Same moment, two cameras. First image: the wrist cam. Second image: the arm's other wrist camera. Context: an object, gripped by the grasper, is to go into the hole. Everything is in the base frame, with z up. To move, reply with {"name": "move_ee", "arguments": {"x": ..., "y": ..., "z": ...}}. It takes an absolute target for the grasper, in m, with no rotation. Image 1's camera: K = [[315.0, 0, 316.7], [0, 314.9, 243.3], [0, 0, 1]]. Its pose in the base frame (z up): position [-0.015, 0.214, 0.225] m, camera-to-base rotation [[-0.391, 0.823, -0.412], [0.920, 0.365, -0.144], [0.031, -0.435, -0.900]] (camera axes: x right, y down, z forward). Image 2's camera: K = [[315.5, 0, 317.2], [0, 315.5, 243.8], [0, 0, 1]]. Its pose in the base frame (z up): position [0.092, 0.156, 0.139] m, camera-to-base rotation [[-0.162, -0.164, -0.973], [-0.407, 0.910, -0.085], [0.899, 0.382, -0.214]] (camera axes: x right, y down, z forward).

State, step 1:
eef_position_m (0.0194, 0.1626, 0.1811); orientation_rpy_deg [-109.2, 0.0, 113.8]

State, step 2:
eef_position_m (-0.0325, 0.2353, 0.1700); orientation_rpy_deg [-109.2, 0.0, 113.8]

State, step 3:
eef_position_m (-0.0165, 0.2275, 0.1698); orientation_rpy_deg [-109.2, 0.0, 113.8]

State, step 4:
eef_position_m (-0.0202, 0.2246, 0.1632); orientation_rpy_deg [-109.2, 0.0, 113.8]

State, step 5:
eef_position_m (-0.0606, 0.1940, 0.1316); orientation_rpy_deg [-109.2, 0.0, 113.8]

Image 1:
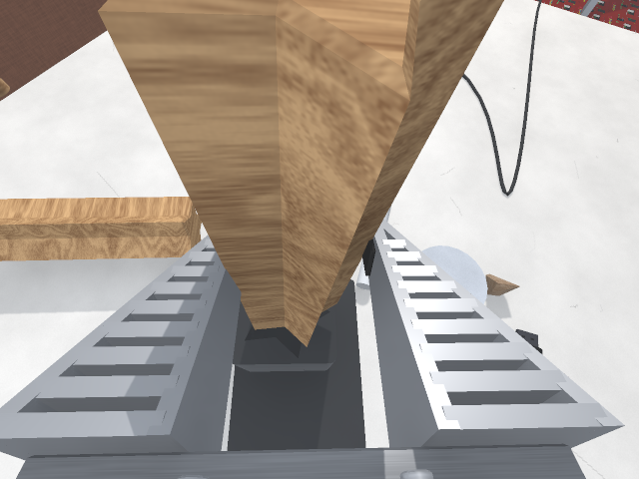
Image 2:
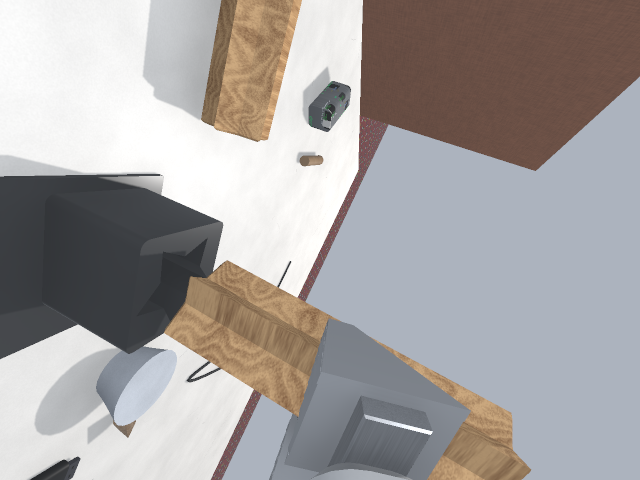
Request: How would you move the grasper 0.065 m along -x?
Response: {"name": "move_ee", "arguments": {"x": -0.1256, "y": 0.1940, "z": 0.1316}}
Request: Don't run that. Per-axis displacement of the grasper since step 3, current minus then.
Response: (-0.0441, -0.0335, -0.0382)
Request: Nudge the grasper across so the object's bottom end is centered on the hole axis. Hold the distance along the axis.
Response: {"name": "move_ee", "arguments": {"x": -0.0570, "y": 0.1900, "z": 0.1316}}
